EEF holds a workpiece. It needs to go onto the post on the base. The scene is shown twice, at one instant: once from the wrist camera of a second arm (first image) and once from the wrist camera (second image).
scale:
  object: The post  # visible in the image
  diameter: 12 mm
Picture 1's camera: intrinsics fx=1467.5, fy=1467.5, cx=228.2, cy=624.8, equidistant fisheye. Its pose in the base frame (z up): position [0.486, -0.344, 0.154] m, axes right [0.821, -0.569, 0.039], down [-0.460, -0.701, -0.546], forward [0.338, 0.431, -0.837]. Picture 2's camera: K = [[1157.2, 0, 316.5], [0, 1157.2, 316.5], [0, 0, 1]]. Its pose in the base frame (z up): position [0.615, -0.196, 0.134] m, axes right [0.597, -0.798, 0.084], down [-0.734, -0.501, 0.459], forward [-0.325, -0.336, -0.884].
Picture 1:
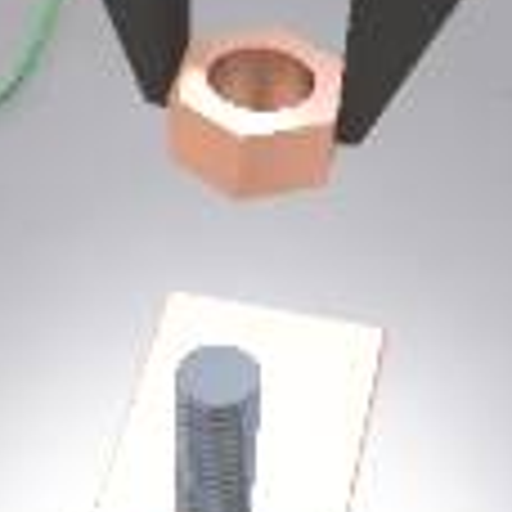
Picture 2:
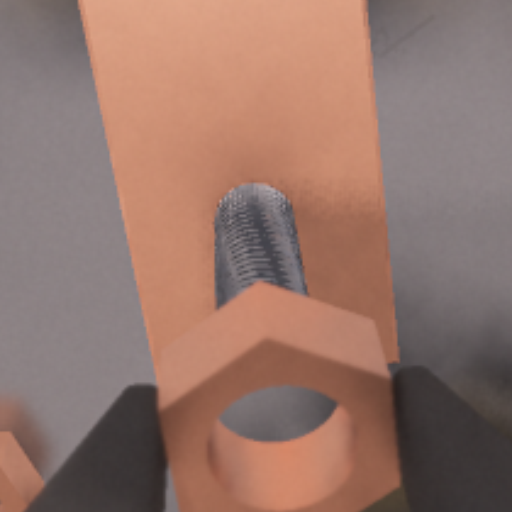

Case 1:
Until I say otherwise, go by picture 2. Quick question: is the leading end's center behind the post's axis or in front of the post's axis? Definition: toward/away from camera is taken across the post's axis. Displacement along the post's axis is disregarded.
In front
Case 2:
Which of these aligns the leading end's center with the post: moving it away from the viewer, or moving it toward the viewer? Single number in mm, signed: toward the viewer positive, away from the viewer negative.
-11.3
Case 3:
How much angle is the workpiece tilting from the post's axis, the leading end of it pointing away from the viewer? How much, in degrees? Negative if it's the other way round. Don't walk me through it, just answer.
-1
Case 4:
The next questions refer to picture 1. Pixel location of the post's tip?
(219, 372)
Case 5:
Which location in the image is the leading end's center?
(256, 144)
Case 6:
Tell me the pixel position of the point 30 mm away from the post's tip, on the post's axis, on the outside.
(228, 198)
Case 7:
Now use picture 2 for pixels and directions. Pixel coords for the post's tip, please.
(265, 339)
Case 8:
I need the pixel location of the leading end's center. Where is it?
(275, 385)
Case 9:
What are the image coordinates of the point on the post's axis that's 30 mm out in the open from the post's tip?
(279, 488)
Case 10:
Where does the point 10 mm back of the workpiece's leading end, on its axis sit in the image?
(282, 448)
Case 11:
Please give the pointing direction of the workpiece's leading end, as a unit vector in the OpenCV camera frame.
[-0.10, -0.48, 0.87]
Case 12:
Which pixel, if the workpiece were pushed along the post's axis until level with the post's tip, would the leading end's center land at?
(261, 253)
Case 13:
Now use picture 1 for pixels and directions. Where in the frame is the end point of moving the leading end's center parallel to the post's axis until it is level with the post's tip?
(244, 315)
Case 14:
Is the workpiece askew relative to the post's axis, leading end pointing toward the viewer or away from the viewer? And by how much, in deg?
Away, 2 deg
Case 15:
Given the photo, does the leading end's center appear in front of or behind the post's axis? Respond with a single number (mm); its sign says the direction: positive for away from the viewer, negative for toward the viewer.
+10.9
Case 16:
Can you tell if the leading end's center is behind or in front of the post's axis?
Behind
